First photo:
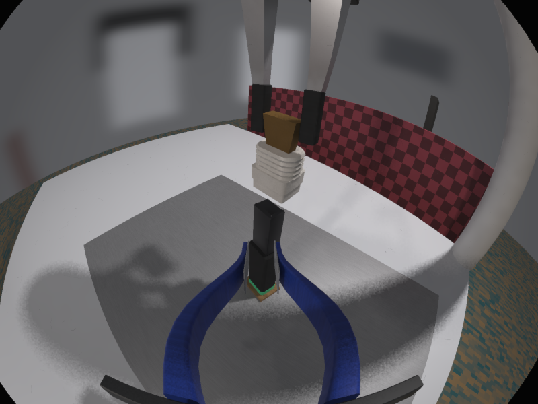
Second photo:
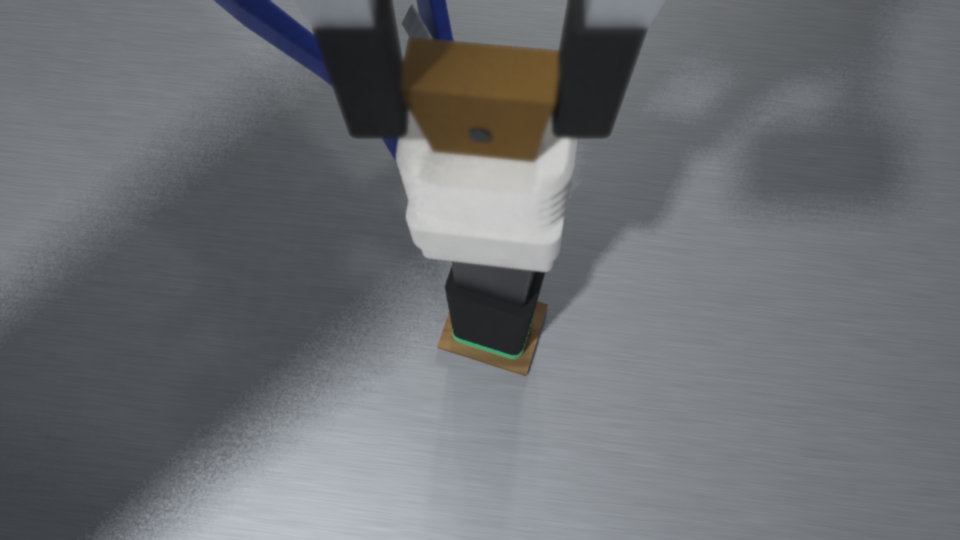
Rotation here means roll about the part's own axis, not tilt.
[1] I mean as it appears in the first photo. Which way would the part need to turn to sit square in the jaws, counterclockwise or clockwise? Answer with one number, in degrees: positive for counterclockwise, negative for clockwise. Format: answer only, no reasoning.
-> 8
